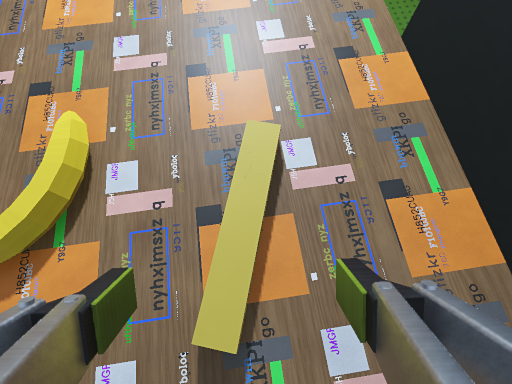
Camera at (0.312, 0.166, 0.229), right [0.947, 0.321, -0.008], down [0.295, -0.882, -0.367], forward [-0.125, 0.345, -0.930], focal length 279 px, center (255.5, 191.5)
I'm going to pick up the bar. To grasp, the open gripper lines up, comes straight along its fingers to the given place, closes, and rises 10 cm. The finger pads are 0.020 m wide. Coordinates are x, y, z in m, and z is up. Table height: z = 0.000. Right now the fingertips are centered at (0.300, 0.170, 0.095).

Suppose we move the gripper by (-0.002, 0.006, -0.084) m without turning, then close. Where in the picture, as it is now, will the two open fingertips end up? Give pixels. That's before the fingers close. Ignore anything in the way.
(182, 284) and (305, 279)

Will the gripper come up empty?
No
